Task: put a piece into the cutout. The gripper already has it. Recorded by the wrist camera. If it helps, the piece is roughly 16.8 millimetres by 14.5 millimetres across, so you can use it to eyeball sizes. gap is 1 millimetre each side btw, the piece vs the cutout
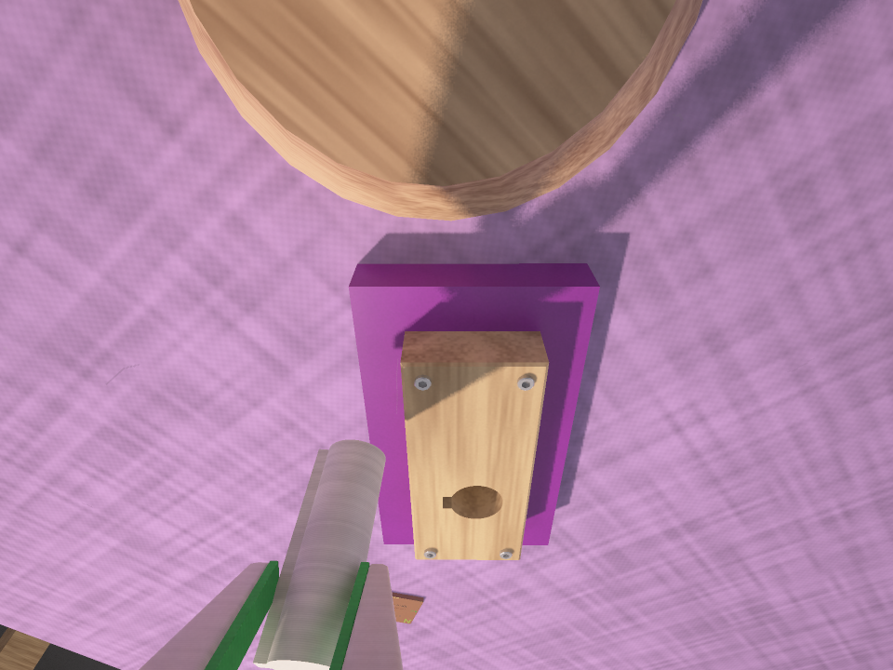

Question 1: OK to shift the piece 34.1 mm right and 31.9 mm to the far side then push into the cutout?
Not yet. Tilt the piece's tail end 3 degrees right and 11 degrees to the near side, pivoting on its leading end. Then make that move, and slide it straight in.
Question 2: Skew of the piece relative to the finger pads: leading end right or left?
Right
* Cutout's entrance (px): (476,502)
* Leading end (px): (357,455)
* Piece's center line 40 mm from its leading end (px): (313,639)
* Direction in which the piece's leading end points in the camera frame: [0.08, -0.69, 0.72]
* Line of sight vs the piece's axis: 61 degrees
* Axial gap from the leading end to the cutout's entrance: 11.3 mm
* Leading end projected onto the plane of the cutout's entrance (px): (364,423)
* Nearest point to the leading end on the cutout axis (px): (478,535)
